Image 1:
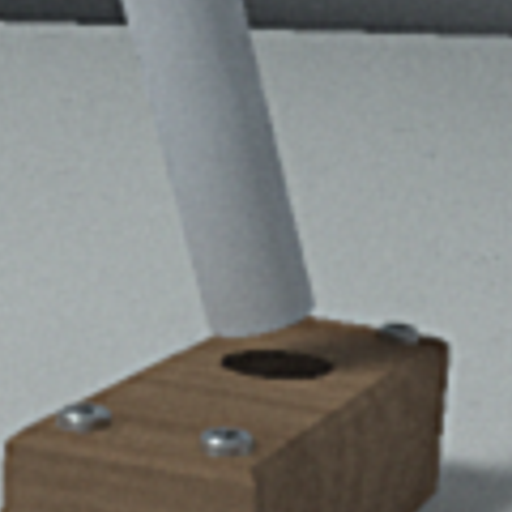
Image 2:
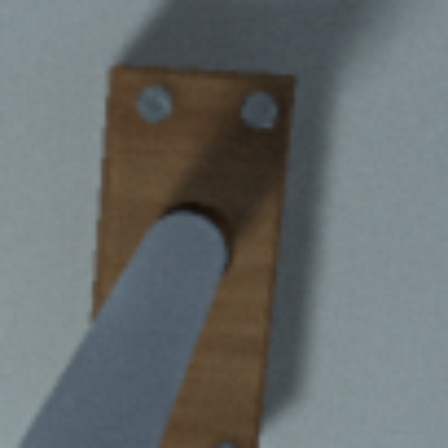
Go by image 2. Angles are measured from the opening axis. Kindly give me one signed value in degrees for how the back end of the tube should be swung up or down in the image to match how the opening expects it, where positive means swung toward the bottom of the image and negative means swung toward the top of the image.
-10°

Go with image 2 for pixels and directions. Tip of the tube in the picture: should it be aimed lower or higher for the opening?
lower

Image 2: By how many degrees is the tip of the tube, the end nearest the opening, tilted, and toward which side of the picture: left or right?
14° to the right

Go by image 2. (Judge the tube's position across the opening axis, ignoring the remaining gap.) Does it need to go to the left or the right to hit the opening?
right

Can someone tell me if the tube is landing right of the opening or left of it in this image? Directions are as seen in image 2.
It's landing left of it.

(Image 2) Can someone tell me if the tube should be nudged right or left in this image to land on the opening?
It should be nudged right.
